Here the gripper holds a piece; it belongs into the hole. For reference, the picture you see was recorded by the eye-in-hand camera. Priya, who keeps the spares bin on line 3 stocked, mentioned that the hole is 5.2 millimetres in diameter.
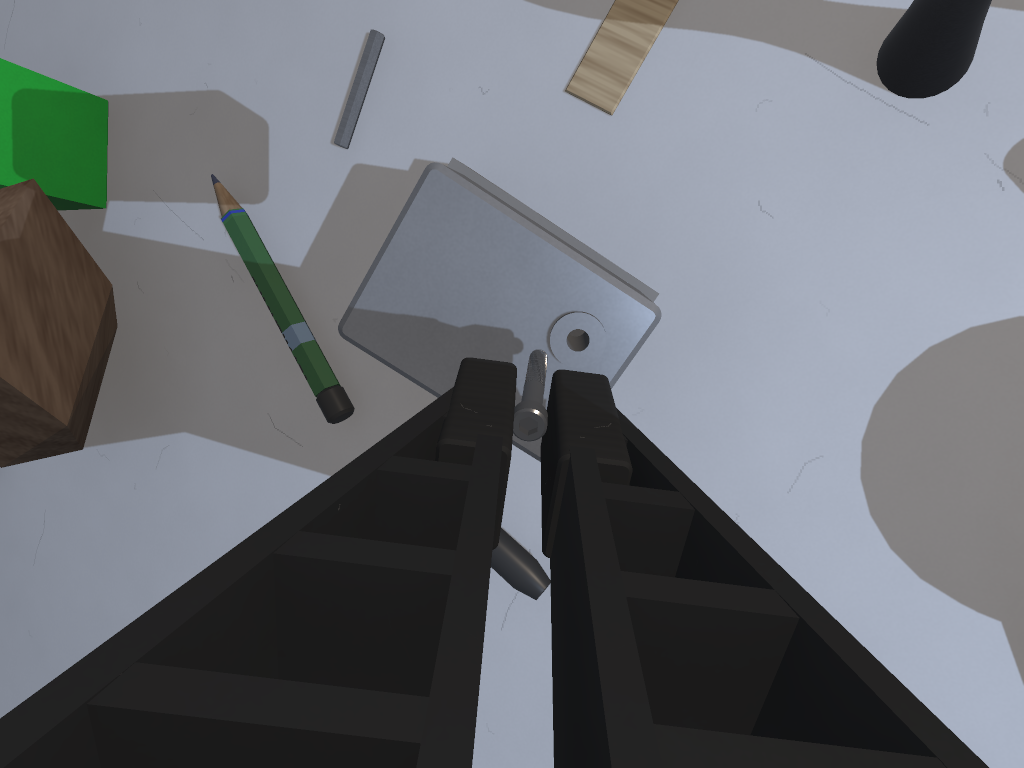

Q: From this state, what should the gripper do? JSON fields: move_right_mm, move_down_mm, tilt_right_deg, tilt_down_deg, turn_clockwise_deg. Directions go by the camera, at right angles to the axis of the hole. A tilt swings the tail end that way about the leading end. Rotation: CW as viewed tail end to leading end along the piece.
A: {"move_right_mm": 8.5, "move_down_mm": -2.2, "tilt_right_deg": 1, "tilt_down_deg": -9, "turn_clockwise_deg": 0}

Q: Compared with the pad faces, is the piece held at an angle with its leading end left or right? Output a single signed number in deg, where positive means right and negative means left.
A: 3.4
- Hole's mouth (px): (578, 340)
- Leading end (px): (538, 357)
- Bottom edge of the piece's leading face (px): (538, 366)
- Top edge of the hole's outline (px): (578, 329)
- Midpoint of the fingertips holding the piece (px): (529, 409)
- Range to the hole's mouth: 14.0 cm
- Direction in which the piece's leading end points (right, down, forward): [0.09, -0.40, 0.91]

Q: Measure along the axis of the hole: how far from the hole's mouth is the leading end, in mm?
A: Unclear when looking along the axis: roughly 0 to 13 mm. A look from the side would settle it.
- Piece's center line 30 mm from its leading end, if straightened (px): (532, 395)
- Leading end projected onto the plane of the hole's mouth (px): (540, 349)
